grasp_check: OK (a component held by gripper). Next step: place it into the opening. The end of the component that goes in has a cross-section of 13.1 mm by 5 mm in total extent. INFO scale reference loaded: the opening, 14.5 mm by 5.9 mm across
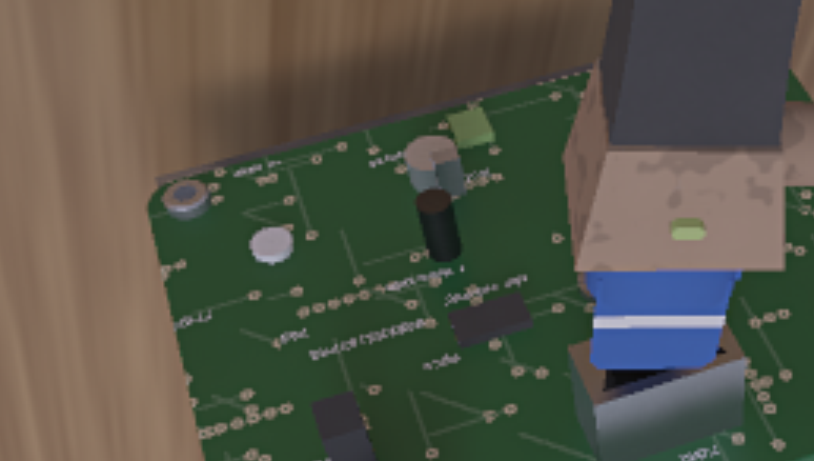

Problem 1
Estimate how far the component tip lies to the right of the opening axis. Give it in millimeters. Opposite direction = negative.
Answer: -1
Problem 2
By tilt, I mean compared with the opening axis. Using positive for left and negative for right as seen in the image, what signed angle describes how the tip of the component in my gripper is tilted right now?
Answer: 8°
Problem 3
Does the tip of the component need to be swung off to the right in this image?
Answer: Yes.
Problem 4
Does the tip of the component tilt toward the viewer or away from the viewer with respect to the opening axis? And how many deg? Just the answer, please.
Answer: 1° away
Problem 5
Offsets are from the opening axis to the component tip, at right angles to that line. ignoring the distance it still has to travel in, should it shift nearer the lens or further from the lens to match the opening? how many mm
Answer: further from the lens, 2 mm
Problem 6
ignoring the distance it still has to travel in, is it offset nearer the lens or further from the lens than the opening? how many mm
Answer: nearer the lens, 2 mm
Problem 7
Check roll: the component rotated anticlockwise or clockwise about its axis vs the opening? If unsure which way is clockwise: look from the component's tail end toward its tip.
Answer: Clockwise
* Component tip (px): (648, 353)
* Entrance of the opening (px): (656, 352)
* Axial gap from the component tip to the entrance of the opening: 3 mm
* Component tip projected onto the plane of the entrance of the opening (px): (649, 369)
